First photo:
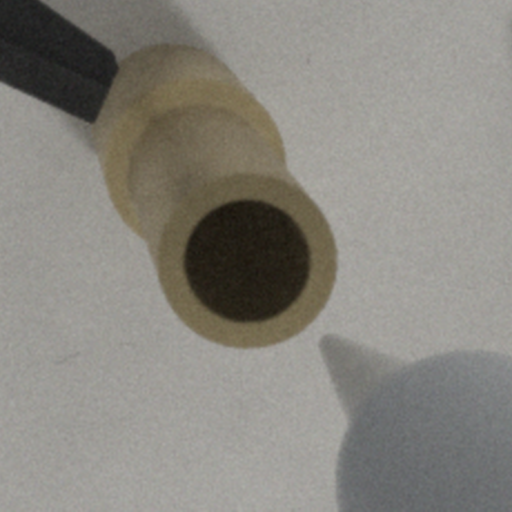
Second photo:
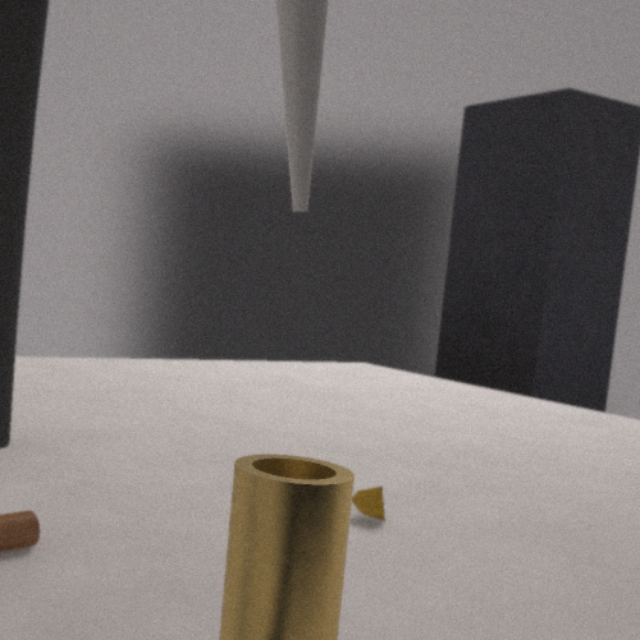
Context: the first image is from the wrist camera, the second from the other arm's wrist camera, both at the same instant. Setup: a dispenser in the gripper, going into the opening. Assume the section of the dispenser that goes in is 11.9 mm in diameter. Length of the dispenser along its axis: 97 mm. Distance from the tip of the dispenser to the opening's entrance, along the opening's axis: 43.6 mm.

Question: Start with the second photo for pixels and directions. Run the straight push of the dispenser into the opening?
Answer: No. Tilt the dispenser's back end 5 deg right and 3 deg to the far side, pivoting on its tip. Move the dispenser 3 mm right and 1 mm to the near side. Then slide it straight in.
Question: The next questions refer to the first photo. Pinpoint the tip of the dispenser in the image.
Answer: x=331, y=346
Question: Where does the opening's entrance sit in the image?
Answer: x=247, y=261
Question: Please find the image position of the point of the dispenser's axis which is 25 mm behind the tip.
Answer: x=385, y=399
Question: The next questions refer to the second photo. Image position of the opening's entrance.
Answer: x=293, y=468
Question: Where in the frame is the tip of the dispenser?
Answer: x=300, y=211
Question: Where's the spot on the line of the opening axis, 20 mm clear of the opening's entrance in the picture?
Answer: x=304, y=352
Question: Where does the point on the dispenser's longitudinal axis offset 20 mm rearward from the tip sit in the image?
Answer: x=301, y=88
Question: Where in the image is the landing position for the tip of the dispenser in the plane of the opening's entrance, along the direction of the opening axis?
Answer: x=276, y=465
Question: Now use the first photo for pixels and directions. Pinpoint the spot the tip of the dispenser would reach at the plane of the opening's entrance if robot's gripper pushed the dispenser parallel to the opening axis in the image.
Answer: x=269, y=245
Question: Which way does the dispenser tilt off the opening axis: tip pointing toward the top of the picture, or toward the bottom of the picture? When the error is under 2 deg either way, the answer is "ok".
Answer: down
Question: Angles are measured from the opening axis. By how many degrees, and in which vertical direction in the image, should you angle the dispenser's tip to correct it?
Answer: 5° up
